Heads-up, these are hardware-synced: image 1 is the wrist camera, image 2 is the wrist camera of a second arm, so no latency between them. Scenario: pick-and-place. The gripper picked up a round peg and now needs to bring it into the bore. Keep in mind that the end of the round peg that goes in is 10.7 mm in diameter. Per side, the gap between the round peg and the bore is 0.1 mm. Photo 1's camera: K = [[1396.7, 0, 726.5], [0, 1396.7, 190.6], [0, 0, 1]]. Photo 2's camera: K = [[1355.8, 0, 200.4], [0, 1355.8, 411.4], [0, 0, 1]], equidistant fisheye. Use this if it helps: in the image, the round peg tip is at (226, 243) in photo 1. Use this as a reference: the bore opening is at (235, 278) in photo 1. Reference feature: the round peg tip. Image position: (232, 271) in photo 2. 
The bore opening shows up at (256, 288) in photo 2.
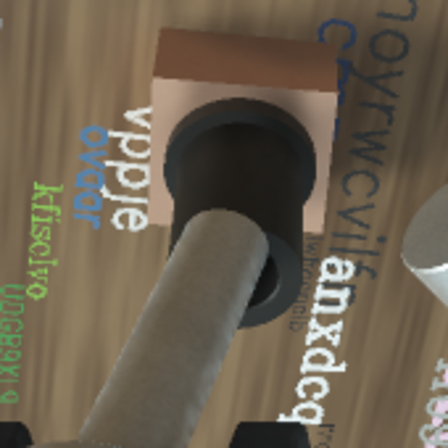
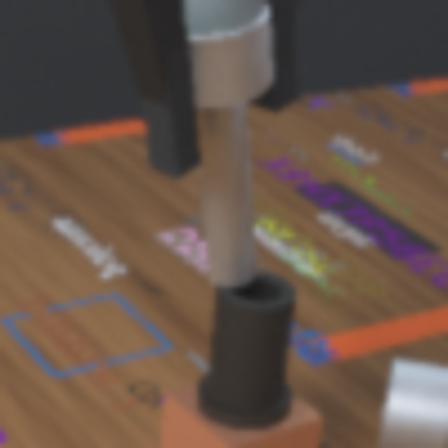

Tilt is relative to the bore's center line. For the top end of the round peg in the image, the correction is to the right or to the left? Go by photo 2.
right

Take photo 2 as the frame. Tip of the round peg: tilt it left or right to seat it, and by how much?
Left by 8°

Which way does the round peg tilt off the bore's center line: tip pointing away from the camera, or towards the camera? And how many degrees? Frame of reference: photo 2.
10° away

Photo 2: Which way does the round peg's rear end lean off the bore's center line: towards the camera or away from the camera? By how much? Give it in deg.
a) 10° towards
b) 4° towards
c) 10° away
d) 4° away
a

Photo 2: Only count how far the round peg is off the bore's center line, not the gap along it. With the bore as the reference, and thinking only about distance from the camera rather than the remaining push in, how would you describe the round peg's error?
Further from the camera than the target

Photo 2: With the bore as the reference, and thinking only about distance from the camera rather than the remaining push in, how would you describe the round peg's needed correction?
Closer to the camera

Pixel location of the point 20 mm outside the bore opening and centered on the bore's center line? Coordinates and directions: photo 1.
(230, 378)

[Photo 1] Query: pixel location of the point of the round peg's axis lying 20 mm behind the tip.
(179, 344)

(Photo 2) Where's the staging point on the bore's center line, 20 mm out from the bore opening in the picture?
(266, 203)

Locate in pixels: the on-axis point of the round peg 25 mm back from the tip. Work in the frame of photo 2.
(224, 173)

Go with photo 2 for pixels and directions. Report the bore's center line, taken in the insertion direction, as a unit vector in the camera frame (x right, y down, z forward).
[-0.08, 0.83, 0.55]

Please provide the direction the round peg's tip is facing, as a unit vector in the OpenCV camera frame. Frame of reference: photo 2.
[0.08, 0.73, 0.68]

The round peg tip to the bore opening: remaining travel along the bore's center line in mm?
1.4 mm

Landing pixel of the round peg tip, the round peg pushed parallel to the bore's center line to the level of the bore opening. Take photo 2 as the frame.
(232, 277)

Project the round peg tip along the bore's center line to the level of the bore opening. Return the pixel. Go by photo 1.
(226, 237)
